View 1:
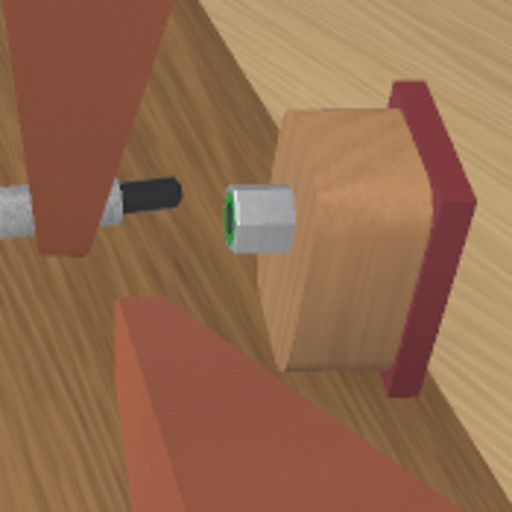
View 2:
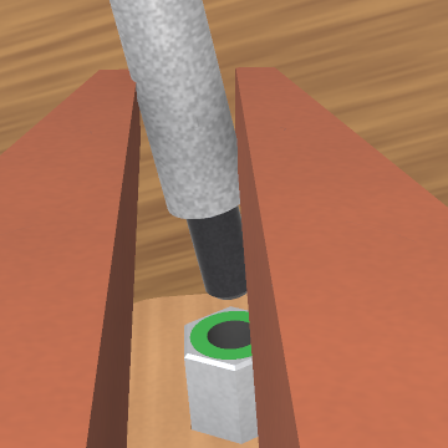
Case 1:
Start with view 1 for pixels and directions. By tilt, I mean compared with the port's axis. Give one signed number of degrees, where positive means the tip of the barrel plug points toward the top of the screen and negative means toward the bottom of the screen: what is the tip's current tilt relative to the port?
6
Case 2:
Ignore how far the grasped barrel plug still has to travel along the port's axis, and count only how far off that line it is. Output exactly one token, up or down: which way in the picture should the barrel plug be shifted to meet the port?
down
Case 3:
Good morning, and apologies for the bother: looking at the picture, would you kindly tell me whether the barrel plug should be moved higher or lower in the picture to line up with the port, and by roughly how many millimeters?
Lower, by 4.7 mm
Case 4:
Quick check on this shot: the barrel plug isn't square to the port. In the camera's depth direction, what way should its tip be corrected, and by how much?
Toward the camera, 6°
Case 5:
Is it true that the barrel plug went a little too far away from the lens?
No
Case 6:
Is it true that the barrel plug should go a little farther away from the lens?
Yes
